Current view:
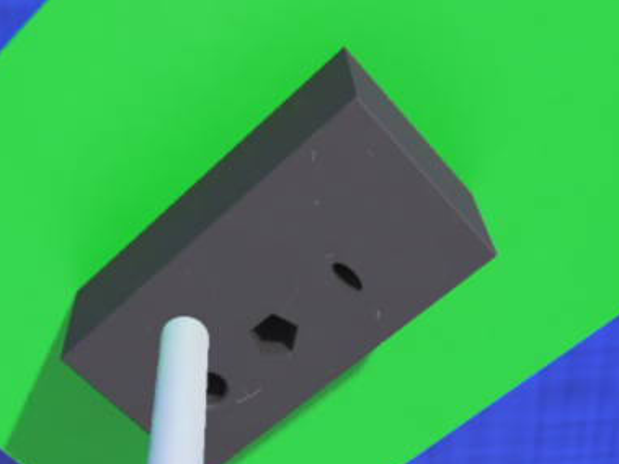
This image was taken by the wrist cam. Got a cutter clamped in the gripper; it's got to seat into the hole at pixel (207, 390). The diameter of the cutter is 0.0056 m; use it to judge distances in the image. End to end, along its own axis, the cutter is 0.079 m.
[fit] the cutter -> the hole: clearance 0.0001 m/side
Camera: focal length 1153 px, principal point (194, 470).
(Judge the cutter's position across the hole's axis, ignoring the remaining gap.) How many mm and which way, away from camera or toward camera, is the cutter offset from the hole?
25.2 mm toward the camera.
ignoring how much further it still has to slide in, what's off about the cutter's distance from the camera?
it's too close
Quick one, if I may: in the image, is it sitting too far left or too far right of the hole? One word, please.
left
